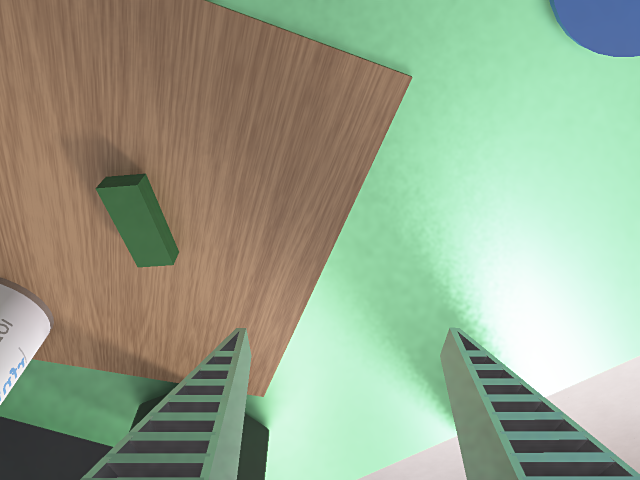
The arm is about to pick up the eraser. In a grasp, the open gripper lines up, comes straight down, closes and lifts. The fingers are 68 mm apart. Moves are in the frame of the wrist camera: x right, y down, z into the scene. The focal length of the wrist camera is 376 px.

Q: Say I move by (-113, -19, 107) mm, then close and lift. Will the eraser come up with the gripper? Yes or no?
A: Yes

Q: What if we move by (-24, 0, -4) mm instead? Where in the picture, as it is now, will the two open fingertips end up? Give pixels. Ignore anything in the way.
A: (177, 345) and (378, 345)

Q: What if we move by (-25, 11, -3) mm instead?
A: (175, 375) and (375, 375)

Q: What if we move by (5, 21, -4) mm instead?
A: (260, 407) and (462, 407)

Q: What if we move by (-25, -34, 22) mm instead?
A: (198, 243) and (365, 243)
